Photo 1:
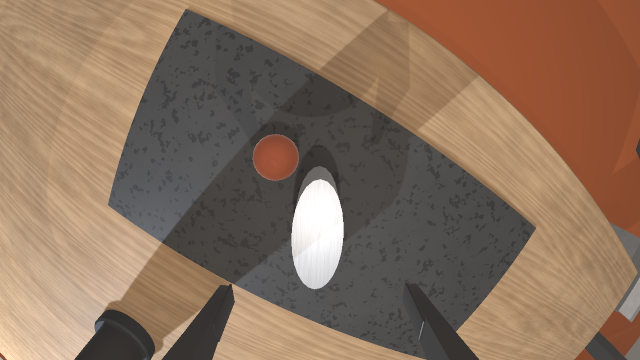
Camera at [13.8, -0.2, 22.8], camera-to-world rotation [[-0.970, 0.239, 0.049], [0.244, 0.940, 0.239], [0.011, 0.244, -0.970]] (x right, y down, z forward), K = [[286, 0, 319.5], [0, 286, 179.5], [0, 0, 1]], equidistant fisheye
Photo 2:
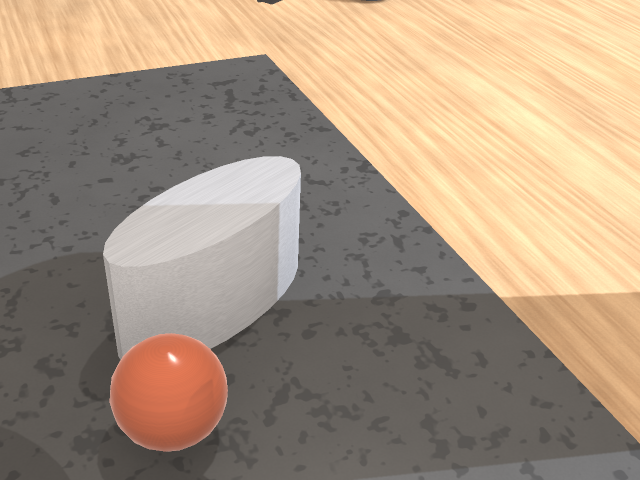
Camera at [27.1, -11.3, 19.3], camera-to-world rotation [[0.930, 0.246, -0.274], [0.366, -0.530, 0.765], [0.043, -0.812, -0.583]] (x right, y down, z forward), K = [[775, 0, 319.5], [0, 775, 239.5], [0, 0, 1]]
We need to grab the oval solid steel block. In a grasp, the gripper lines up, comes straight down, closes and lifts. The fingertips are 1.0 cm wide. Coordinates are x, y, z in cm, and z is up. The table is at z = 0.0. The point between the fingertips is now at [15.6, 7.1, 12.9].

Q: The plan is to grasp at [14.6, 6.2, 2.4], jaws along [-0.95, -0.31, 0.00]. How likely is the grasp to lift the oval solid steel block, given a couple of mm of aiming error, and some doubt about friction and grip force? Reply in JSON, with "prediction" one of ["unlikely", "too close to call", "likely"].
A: {"prediction": "unlikely"}
